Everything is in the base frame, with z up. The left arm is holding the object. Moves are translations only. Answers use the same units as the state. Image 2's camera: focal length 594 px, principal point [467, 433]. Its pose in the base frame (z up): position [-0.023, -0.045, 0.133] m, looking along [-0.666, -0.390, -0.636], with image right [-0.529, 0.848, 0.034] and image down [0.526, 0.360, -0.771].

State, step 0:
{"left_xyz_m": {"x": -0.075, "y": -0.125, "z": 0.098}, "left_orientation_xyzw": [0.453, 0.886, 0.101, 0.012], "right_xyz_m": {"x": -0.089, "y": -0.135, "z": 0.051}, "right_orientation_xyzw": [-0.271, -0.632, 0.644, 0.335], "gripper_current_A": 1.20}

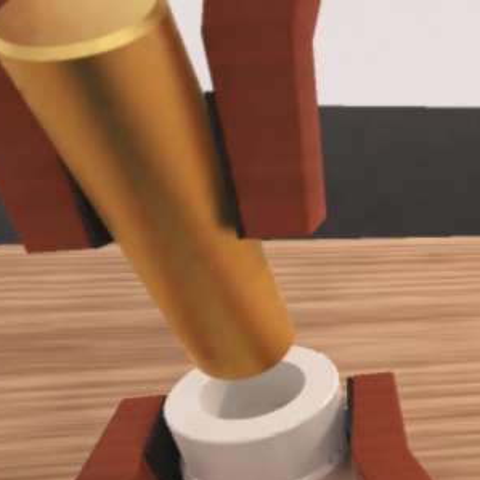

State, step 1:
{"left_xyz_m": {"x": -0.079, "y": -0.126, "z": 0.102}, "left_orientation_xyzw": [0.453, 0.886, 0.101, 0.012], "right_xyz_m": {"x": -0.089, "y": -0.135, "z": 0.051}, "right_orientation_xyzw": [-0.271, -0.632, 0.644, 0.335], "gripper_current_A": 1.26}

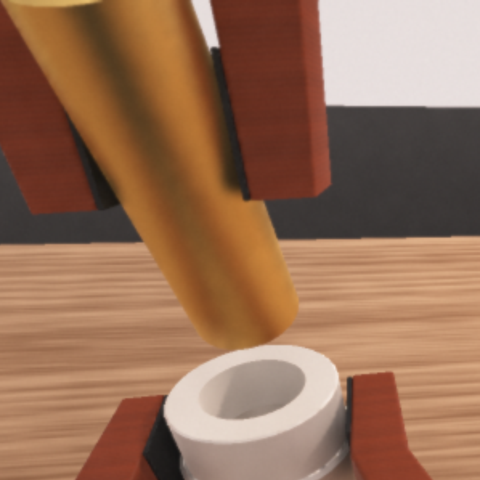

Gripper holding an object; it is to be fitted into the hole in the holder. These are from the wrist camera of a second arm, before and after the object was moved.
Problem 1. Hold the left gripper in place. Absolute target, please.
{"x": -0.079, "y": -0.126, "z": 0.102}
